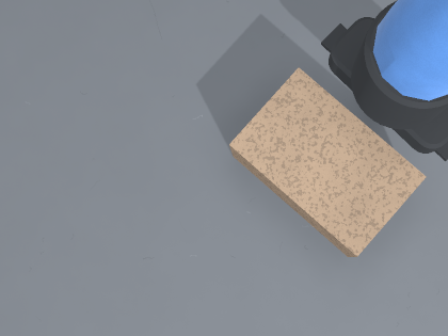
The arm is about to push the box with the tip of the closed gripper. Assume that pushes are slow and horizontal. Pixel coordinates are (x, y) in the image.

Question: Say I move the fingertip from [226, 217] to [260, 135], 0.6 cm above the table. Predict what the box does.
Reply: It slides, and turns clockwise by about 25° (seen from above).
